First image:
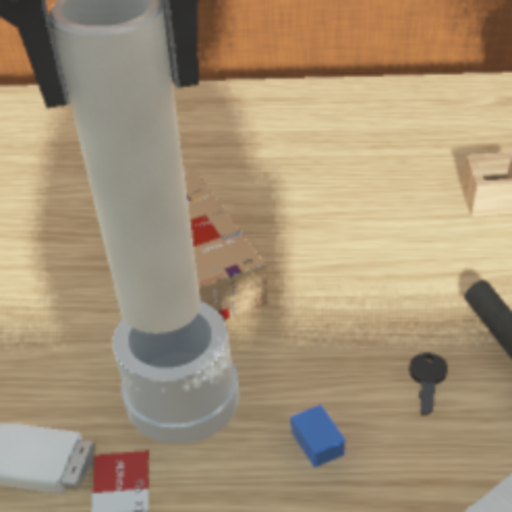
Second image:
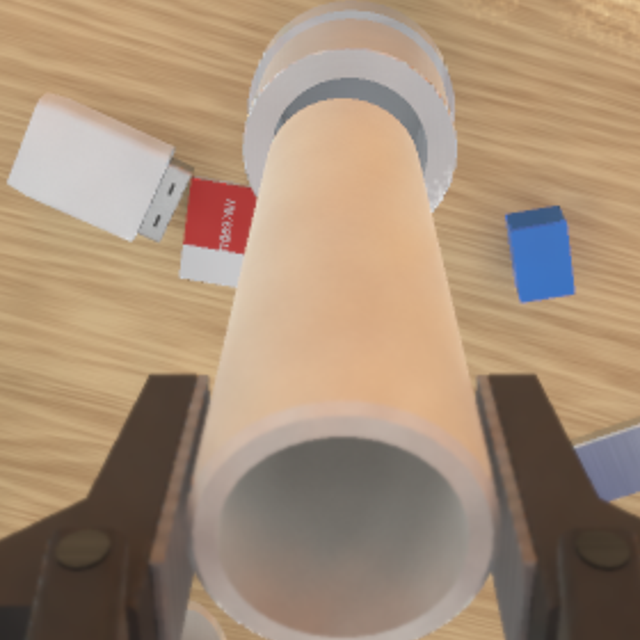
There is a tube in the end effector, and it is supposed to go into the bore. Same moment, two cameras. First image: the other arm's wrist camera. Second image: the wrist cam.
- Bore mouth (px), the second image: [349, 153]
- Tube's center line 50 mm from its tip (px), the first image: [140, 194]
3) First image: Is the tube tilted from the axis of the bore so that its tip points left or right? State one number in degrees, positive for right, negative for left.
-1
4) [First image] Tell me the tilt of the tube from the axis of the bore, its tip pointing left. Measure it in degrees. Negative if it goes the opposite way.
1
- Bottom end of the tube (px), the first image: [160, 305]
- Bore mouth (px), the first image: [170, 336]
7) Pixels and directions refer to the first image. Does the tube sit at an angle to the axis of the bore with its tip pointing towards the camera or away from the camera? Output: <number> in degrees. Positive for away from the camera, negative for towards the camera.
-2
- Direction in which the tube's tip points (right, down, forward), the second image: [0.00, -0.37, 0.93]
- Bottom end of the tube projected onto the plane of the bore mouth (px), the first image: [166, 334]
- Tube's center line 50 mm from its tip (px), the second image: [342, 278]
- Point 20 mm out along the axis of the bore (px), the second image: [348, 187]
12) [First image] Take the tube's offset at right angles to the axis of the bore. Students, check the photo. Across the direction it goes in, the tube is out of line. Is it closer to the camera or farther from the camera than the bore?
Farther
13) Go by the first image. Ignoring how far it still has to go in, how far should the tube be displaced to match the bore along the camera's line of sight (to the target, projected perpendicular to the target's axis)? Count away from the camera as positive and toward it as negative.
-1.7 mm
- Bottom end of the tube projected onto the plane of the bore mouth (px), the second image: [344, 146]
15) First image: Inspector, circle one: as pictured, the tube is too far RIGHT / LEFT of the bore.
Left
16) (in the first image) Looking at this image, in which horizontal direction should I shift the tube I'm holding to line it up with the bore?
To the right.
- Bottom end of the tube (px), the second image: [342, 173]
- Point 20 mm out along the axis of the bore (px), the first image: [162, 300]
